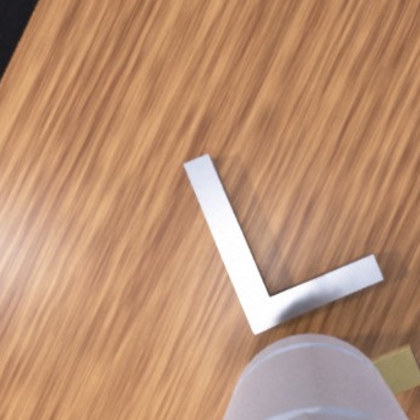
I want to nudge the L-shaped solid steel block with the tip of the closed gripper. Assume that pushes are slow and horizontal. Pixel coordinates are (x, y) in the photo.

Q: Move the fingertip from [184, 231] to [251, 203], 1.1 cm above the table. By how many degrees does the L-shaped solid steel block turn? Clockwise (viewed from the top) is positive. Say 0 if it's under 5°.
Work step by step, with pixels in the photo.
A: In the photo, it goes mostly right.
The center of mass is at [268, 259].
The push's line passes above the center of mass.
Pushing right, above the center of mass, turns it clockwise.
Answer: 28
